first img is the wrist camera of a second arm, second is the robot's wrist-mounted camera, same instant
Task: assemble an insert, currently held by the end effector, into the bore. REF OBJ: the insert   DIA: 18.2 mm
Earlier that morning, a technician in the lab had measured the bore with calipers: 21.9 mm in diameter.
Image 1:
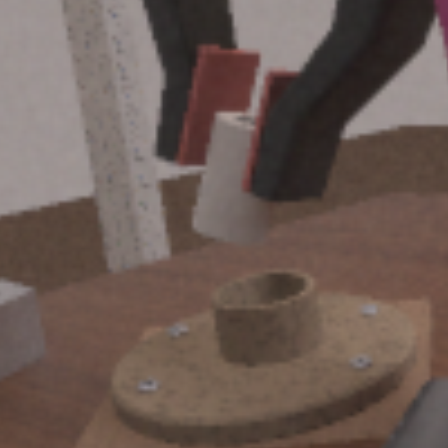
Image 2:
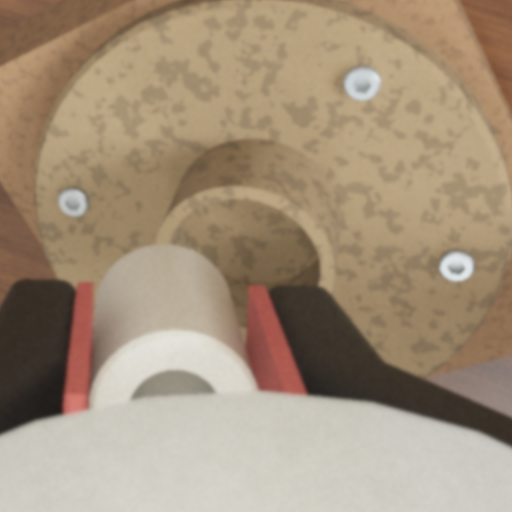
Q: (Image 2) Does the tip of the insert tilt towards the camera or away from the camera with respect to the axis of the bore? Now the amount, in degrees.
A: away, 17.9°

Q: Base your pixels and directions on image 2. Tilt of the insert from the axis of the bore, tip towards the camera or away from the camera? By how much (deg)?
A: away, 17.9°

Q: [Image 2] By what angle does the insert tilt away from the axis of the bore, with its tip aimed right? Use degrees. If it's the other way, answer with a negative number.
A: -10.7

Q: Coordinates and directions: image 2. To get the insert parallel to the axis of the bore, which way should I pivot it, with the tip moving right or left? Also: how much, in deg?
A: right, 10.7°

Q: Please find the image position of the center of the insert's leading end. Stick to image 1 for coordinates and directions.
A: (229, 232)

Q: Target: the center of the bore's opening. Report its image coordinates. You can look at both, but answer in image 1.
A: (263, 289)

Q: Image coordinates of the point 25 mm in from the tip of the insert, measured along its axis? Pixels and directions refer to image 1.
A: (250, 136)

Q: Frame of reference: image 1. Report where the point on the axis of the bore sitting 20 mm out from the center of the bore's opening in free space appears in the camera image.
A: (250, 213)

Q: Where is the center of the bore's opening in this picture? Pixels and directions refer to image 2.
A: (242, 265)

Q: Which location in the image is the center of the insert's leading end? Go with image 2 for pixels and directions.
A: (163, 309)

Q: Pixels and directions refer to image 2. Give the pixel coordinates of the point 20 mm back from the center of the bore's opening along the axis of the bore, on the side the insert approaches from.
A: (218, 352)

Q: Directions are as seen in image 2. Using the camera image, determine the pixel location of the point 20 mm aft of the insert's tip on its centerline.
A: (170, 376)

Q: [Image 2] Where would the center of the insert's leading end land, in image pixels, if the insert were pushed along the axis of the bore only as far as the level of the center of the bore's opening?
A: (184, 251)

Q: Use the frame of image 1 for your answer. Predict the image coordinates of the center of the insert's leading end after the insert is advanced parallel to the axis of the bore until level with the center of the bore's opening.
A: (239, 285)

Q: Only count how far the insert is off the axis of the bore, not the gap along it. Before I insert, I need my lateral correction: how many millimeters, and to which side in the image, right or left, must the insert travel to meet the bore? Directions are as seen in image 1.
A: 5.6 mm, right

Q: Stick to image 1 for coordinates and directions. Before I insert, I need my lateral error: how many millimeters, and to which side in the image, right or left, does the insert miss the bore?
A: 5.6 mm, left
